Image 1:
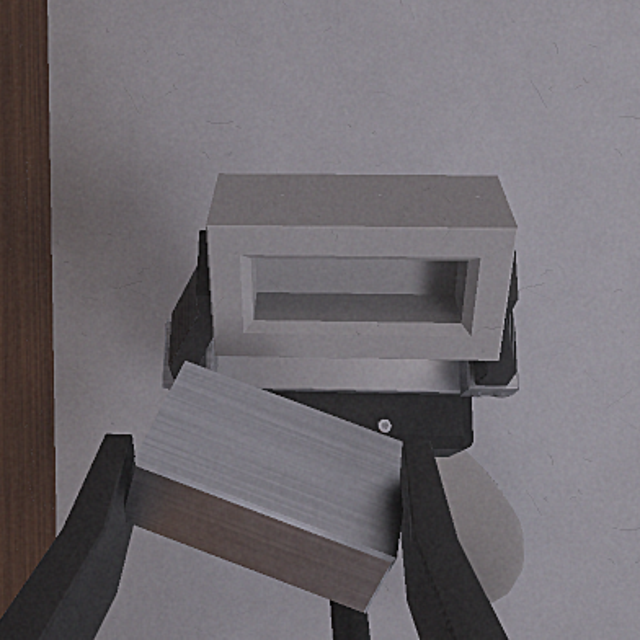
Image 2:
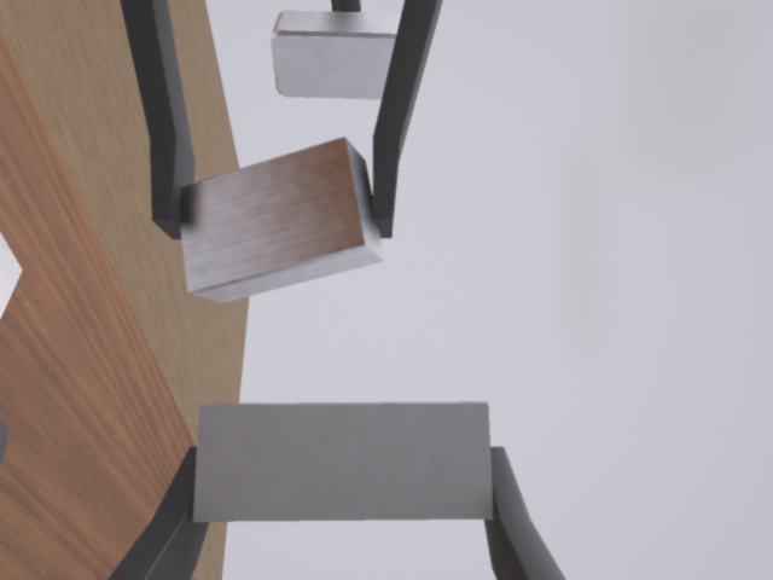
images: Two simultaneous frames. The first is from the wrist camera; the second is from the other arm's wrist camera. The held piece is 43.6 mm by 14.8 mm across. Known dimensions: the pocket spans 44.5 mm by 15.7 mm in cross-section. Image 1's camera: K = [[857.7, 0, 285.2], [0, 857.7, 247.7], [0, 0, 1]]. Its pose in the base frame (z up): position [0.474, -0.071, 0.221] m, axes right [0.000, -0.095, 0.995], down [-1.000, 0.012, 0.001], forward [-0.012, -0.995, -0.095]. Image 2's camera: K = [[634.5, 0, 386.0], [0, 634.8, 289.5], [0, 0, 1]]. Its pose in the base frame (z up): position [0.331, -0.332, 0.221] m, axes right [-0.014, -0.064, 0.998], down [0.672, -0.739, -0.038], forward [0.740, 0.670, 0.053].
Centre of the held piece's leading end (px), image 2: [287, 278]
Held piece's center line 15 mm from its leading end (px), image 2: [278, 217]
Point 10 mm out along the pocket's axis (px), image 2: [348, 362]

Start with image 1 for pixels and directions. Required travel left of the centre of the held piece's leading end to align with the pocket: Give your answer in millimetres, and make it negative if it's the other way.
-14
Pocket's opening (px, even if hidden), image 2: [348, 404]

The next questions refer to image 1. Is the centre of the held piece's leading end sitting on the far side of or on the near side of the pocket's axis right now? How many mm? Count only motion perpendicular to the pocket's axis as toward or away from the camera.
10 mm to the far side

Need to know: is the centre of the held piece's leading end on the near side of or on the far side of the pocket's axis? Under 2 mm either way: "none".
Far side

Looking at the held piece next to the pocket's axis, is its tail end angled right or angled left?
Left
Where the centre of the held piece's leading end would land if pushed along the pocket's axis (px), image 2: [284, 403]

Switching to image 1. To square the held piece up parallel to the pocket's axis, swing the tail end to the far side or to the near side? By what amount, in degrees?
1° to the far side

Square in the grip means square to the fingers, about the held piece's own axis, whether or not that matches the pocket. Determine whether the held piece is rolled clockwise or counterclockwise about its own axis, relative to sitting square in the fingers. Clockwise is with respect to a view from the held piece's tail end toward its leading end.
Clockwise
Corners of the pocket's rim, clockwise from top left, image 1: [250, 263], [469, 265], [462, 328], [252, 325]
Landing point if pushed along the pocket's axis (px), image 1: [292, 335]
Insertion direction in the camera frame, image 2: [0.01, 0.98, -0.21]
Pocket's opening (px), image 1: [358, 296]
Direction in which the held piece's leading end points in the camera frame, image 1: [0.21, -0.49, 0.84]
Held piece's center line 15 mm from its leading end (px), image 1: [268, 487]

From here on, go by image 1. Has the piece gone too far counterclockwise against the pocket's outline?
No
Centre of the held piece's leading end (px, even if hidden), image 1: [287, 428]

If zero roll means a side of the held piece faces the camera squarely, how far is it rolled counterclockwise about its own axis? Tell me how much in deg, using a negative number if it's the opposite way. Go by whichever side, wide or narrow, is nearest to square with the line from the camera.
-3
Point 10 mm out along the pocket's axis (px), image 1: [359, 324]

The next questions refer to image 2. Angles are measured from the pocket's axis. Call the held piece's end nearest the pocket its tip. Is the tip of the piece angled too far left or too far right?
Too far right

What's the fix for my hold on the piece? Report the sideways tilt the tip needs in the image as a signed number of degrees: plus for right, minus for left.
-10°
